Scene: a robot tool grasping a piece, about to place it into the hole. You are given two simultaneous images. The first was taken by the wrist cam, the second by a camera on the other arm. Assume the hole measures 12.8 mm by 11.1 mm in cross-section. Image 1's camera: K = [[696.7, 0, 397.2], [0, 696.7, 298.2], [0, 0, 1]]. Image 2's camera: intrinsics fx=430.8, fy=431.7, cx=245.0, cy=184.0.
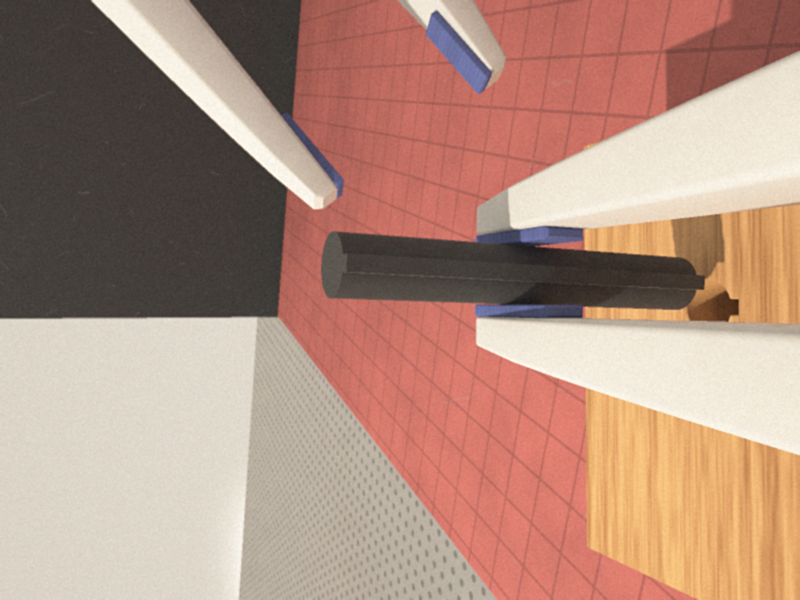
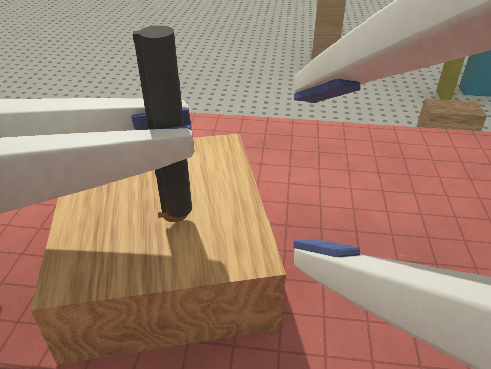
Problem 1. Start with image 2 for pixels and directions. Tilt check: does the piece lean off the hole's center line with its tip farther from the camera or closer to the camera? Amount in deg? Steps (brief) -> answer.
Tip at x=179, y=208
50 mm back along its center line: x=165, y=98
If it were straight, that would be at x=166, y=96
The difference has a component of 1.8 px closer to the camera
At about 1.34 px/mm, that's 1.8 / 1.34 = 1.3 mm
Its rear end leans asin(1.3 / 50) = 1° that way, so its tip points farther from the camera
Final answer: Farther, 1°

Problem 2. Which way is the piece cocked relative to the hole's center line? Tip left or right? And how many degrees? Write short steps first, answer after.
Tip at x=179, y=208
50 mm back along its center line: x=165, y=98
If it were straight, that would be at x=166, y=96
The difference has a component of 1.7 px left
At about 3.01 px/mm, that's 1.7 / 3.01 = 0.6 mm
Its rear end leans asin(0.6 / 50) = 1° that way, so its tip points right
Final answer: Right, 1°

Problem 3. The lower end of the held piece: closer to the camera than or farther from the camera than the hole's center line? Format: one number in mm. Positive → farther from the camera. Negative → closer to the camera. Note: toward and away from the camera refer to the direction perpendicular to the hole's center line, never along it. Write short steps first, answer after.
Image 2: tip at x=179, y=208, hole at x=175, y=213
Image 1: tip at x=676, y=283, hole at x=707, y=307
Let g be the gap along the axis, d the offset away from image 2's camera, and s the offset to the right in image 2
s ≈ 1.8 mm
In image 2 it looks 1.7 mm out along the axis: 0.75 g + 0.66 d = 1.7
In image 1 it looks -4.7 mm across the axis (down is positive): 1.0 d + 0.02 s = -4.7
Solving: g = 6.4 mm, d = -4.7 mm
Final answer: -4.7
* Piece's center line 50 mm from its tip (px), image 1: x=456, y=271
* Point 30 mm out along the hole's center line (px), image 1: x=587, y=307
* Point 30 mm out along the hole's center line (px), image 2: x=168, y=154
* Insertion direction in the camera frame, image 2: [-0.01, 0.79, 0.61]
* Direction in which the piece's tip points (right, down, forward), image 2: [0.00, 0.77, 0.64]
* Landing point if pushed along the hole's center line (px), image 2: x=180, y=220
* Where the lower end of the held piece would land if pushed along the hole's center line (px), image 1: x=699, y=284
